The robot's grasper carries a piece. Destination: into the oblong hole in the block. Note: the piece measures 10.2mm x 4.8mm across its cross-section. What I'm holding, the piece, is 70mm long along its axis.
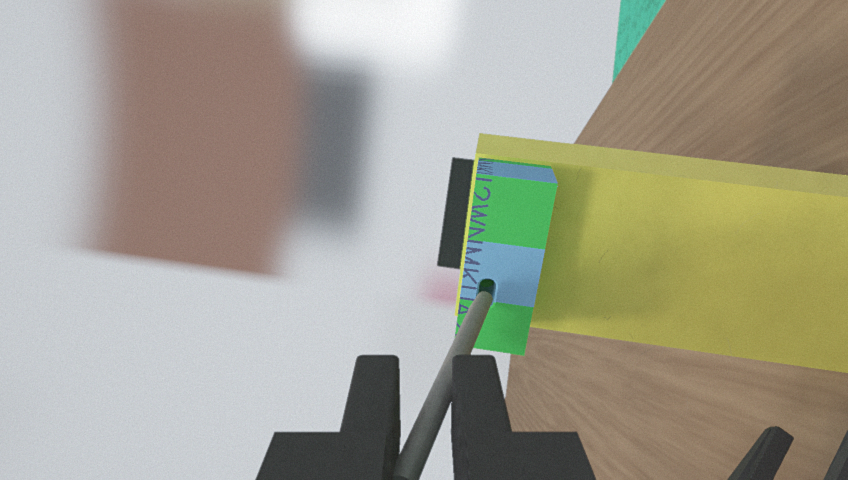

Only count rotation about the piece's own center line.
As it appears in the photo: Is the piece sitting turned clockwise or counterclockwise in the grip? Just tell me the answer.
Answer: Clockwise
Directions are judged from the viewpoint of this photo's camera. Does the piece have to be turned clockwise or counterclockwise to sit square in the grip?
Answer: Counterclockwise
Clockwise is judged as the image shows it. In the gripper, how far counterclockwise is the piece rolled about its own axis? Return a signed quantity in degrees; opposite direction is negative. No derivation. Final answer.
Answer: -26.0
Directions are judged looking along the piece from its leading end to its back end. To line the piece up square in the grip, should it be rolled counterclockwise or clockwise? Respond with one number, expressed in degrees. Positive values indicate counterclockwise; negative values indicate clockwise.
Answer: -26.0
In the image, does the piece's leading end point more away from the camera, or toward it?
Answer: Away
